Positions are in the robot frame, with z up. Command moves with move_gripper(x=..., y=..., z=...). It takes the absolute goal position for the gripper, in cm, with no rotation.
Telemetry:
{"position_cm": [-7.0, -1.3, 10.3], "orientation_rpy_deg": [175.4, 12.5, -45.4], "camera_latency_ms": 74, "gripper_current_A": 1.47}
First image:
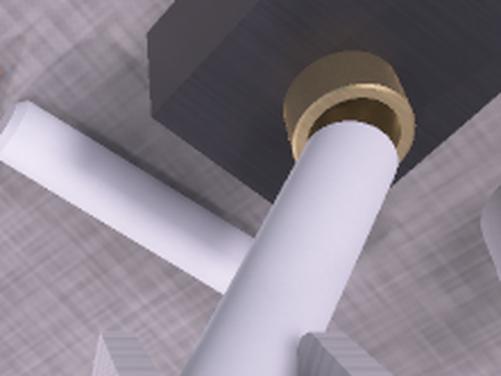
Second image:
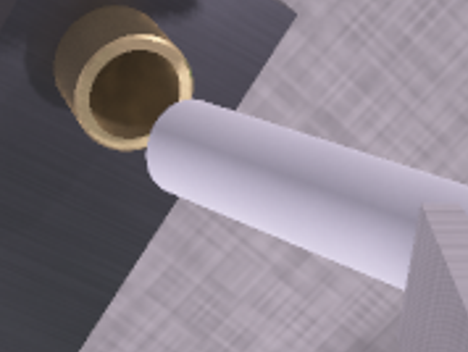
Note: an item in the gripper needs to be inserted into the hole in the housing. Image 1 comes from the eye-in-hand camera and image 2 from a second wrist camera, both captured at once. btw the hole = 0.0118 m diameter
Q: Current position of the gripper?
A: [-7.0, -1.3, 10.3]

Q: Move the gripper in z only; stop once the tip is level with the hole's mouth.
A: move_gripper(x=-7.0, y=-1.3, z=9.3)

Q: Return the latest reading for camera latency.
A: 74 ms
